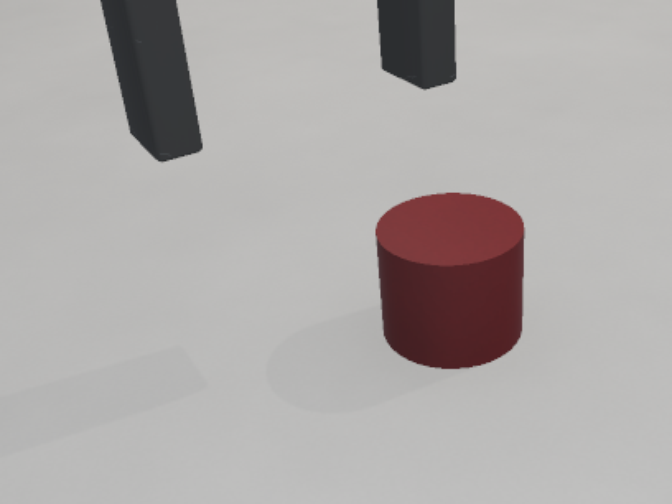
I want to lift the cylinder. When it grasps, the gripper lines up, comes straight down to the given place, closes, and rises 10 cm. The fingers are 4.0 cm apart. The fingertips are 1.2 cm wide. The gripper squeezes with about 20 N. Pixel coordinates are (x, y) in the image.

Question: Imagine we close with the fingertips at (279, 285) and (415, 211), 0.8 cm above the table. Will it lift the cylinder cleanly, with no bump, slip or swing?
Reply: No
